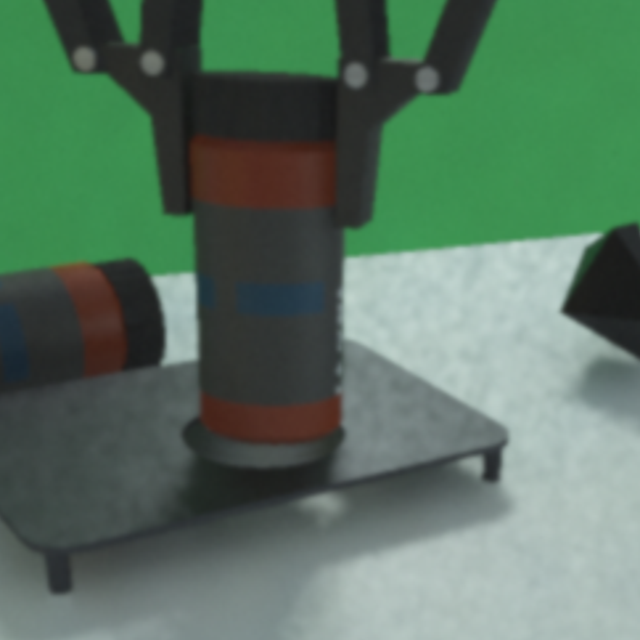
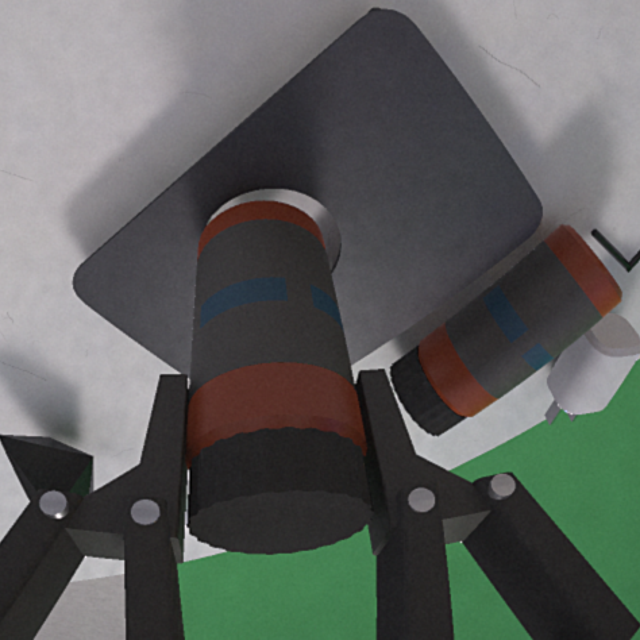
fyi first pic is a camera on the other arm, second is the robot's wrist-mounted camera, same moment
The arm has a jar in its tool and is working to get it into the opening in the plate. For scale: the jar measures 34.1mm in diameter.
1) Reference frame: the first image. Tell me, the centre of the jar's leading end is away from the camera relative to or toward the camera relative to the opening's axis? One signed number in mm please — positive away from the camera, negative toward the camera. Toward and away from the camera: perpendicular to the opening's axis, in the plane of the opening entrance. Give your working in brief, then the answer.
The first image: leading end at (271, 426), opening at (264, 433)
The second image: leading end at (260, 247), opening at (271, 251)
Let g be the gap along the axis, d the offset away from the first image's camera, and s the offset to the right in the first image
s ≈ 1.9 mm
In the first image it looks 1.6 mm out along the axis: 0.92 g + 0.39 d = 1.6
In the second image it looks -1.4 mm out along the axis: 0.57 g + 0.81 d + 0.13 s = -1.4
Solving: g = 3.7 mm, d = -4.6 mm
=> -4.6
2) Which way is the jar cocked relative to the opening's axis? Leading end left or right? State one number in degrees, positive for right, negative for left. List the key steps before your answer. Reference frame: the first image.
Leading end at (271, 426)
50 mm back along its center line: (269, 212)
If it were straight, that would be at (266, 216)
The difference has a component of 3.3 px right
At about 4.49 px/mm, that's 3.3 / 4.49 = 0.7 mm
Its back end leans asin(0.7 / 50) = 1° that way, so its leading end points left
=> -1
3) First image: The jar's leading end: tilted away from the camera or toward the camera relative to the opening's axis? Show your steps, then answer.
If it were straight, the jar would be seen about 67° from end-on
It's seen about 73° from end-on
Its back end leans 73 - 67 = 6° away from the camera, so its leading end points toward the camera
=> Toward
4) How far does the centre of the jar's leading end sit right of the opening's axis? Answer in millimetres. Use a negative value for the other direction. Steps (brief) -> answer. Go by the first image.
Leading end at (271, 426), opening at (264, 433)
Gap along the axis ≈ 3.8 mm
Pushed straight in, it lands at (272, 440)
Its miss has a component of 7.8 px right
Scale that way ≈ 4.11 px/mm
Offset = 7.8 / 4.11 = 1.9 mm
=> +1.9
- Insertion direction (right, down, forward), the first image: [-0.05, 0.86, 0.51]
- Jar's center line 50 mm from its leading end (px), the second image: (272, 400)
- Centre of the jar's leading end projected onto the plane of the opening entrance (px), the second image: (260, 239)
